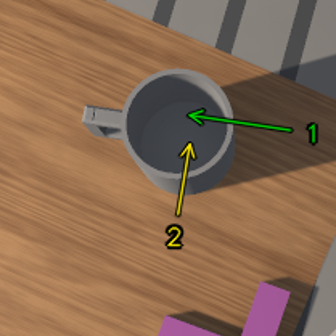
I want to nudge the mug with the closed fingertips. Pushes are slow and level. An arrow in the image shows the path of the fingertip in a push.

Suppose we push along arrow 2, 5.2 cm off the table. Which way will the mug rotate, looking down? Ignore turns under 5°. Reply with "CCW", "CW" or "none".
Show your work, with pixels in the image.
The push goes from (177, 214) to (189, 144).
In the image, it goes mostly up.
The center of mass is at (173, 135). Projected to the push's height, it's at (171, 130).
The push's line passes right of the center of mass.
Pushing up, right of the center of mass, turns it counterclockwise.
Answer: CCW
